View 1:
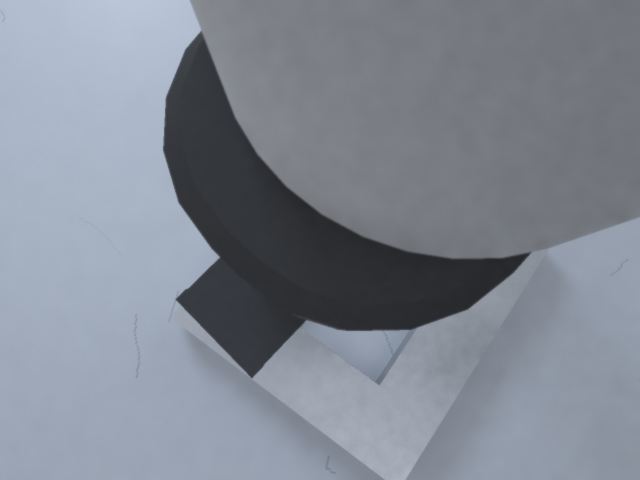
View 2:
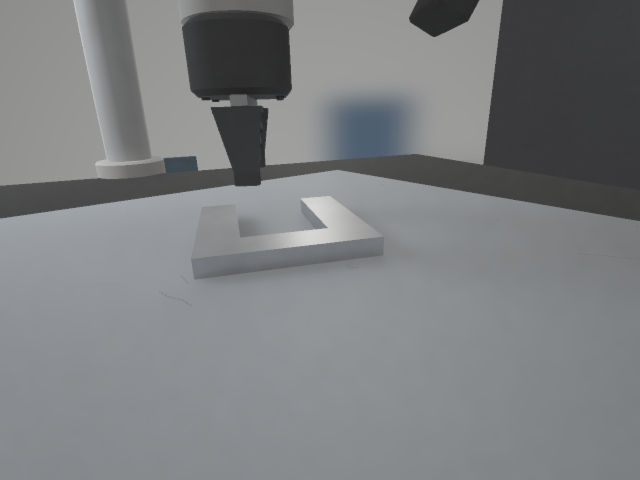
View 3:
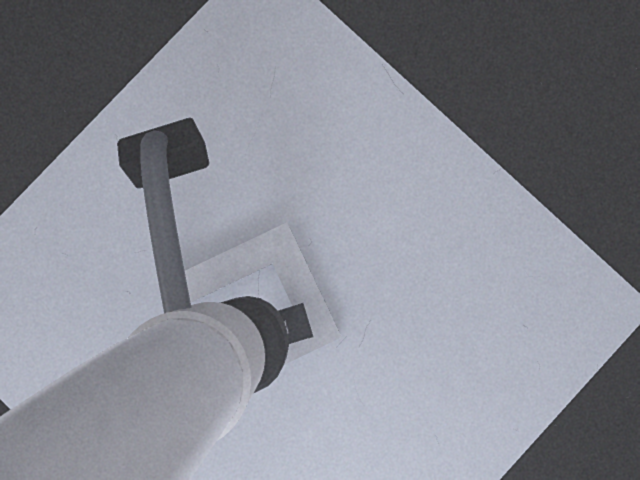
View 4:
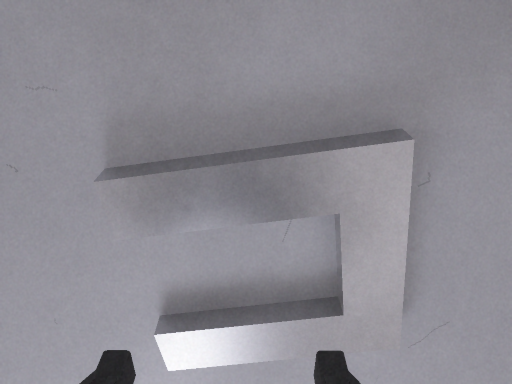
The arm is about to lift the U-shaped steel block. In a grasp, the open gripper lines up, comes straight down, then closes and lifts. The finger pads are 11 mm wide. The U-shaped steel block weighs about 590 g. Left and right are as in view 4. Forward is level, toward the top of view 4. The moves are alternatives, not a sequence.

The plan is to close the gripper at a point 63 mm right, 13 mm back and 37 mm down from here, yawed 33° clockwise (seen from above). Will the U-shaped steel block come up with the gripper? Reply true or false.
true

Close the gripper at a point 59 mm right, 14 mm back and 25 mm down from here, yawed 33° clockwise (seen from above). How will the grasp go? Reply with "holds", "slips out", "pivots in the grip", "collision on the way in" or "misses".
misses

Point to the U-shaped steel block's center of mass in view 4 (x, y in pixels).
[287, 265]

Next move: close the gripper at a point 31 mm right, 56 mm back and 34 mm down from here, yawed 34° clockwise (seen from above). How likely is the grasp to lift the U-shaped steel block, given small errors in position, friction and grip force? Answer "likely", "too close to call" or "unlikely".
unlikely

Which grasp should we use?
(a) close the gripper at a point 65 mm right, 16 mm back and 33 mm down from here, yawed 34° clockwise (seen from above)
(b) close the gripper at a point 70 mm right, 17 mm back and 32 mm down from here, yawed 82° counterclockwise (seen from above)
(a)

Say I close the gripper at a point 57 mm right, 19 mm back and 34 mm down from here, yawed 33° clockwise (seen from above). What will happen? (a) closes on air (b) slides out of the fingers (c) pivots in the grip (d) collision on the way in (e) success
e
